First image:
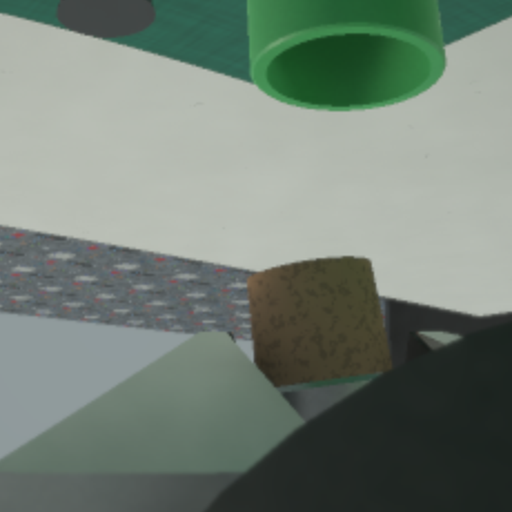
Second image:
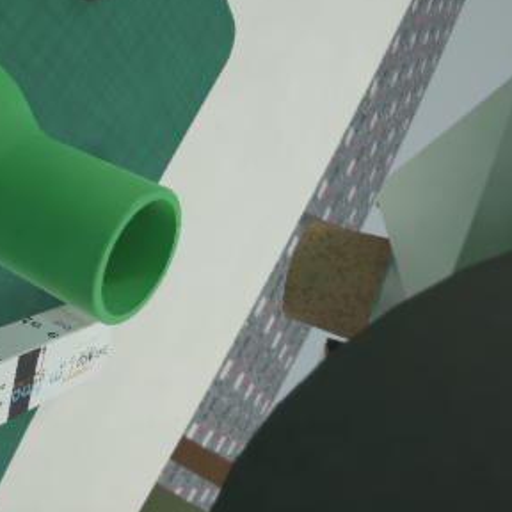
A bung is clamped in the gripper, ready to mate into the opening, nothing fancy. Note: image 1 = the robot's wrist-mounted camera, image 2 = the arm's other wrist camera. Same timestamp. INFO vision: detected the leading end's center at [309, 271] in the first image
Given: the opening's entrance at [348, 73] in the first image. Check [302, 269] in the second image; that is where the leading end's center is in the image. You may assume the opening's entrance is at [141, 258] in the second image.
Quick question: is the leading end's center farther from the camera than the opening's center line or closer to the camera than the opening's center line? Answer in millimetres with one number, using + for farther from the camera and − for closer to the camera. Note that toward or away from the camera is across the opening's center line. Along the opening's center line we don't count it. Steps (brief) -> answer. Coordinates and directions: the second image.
The second image: leading end at [302, 269], opening at [141, 258]
The first image: leading end at [309, 271], opening at [348, 73]
Let g be the gap along the axis, d the offset away from the second image's camera, and s the offset downward in the second image
s ≈ -12.2 mm
In the second image it looks 34.1 mm out along the axis: 0.9 g + 0.44 d + 0.02 s = 34.1
In the first image it looks -9.6 mm across the axis (right is positive): -0.62 d - 0.78 s = -9.6
Solving: g = 23.1 mm, d = 30.8 mm
=> 30.8
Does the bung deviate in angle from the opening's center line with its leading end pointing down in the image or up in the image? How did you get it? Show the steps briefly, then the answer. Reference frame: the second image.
Leading end at [302, 269]
20 mm back along its center line: [385, 294]
If it were straight, that would be at [381, 304]
The difference has a component of 10.9 px up in the image
At about 4.5 px/mm, that's 10.9 / 4.5 = 2.4 mm
Its back end leans asin(2.4 / 20) = 7° that way, so its leading end points down in the image
=> down
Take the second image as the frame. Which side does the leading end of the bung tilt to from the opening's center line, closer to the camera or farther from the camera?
farther
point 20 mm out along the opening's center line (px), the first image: [358, 200]
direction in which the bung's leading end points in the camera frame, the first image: [-0.11, -0.98, 0.15]
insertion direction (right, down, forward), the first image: [0.02, -0.99, 0.15]
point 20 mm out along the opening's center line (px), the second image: [228, 301]
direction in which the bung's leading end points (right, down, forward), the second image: [-0.88, -0.26, 0.39]
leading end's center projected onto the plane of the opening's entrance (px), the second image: [215, 230]
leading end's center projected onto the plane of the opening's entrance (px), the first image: [304, 149]
